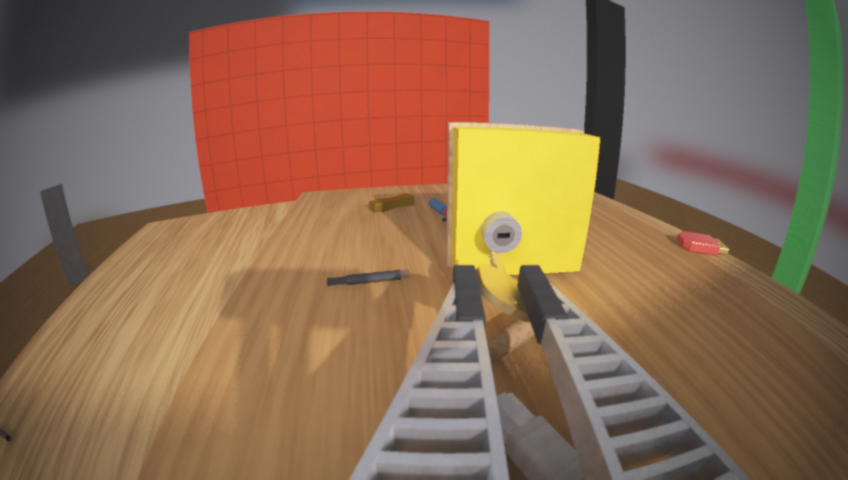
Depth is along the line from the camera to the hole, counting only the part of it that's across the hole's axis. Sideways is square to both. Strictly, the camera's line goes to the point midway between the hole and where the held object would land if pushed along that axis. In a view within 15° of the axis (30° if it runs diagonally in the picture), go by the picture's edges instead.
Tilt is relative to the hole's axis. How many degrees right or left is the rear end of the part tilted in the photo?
4° left.
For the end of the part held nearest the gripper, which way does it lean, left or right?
left
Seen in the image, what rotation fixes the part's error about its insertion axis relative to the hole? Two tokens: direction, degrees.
anticlockwise 30
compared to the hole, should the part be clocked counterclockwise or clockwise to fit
counterclockwise
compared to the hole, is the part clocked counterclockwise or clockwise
clockwise
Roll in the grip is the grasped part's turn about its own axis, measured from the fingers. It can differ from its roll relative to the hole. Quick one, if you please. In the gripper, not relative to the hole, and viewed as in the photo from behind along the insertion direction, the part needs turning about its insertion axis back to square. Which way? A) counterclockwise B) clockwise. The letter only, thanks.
A
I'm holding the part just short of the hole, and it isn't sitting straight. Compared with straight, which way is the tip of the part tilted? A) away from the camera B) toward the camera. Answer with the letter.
A
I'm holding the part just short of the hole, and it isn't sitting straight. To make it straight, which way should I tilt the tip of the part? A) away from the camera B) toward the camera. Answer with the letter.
B
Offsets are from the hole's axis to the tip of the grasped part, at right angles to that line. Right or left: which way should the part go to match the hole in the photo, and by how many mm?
Right, 9.3 mm
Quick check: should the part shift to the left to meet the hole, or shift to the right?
It should shift to the right.
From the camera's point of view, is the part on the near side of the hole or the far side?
The near side.
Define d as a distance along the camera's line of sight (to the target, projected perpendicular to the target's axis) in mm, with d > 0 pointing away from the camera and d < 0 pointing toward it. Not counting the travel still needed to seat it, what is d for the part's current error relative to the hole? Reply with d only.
-6.4
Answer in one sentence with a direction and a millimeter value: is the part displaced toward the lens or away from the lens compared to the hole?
It is displaced 6.4 mm toward the lens.
